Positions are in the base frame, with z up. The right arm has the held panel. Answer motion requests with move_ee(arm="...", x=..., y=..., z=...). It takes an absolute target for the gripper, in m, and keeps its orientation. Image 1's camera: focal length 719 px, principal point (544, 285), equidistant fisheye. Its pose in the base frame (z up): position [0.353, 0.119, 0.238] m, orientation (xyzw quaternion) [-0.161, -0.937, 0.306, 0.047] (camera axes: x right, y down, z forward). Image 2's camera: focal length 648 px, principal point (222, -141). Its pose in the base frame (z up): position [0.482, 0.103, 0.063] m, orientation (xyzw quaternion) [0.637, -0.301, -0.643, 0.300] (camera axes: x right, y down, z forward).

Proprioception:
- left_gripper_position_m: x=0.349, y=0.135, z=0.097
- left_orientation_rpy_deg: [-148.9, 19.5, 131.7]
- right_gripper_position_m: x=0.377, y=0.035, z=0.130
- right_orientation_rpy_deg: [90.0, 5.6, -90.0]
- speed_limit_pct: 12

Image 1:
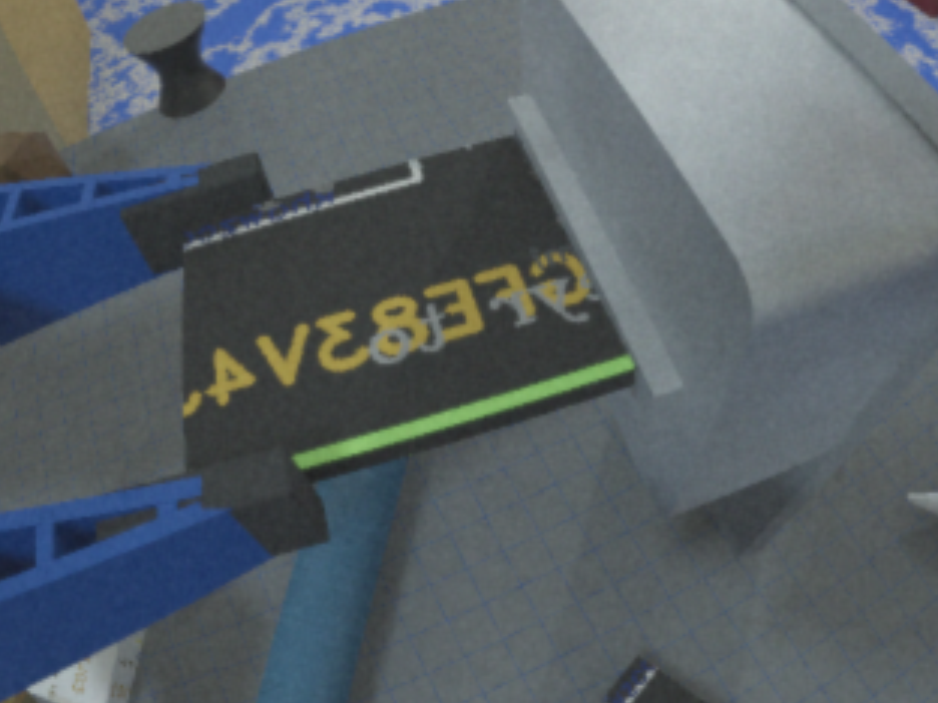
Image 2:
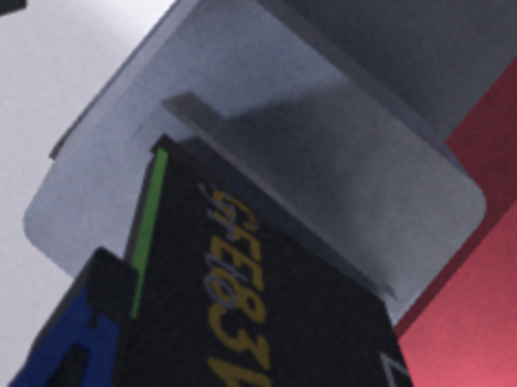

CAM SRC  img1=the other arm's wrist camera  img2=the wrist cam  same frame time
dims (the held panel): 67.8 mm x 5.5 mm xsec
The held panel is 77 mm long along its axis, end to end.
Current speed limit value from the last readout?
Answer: 12%
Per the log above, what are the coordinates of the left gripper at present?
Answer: x=0.349, y=0.135, z=0.097
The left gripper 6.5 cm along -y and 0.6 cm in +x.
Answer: move_ee(arm="left", x=0.355, y=0.070, z=0.097)
